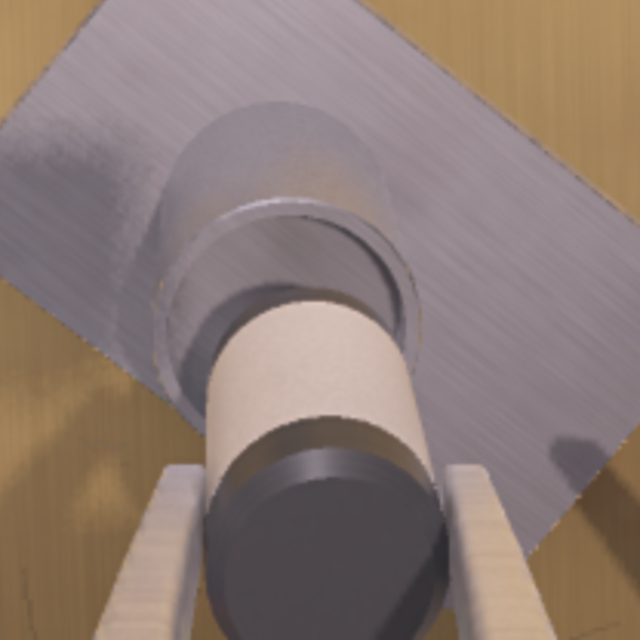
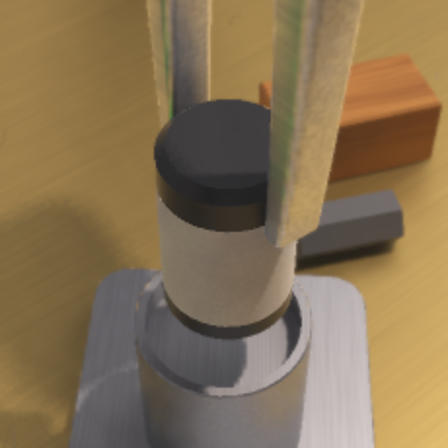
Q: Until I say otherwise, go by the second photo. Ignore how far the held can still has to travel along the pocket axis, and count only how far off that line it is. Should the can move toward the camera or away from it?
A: away
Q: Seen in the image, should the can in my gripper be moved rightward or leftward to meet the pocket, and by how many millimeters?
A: Leftward, 1.0 mm
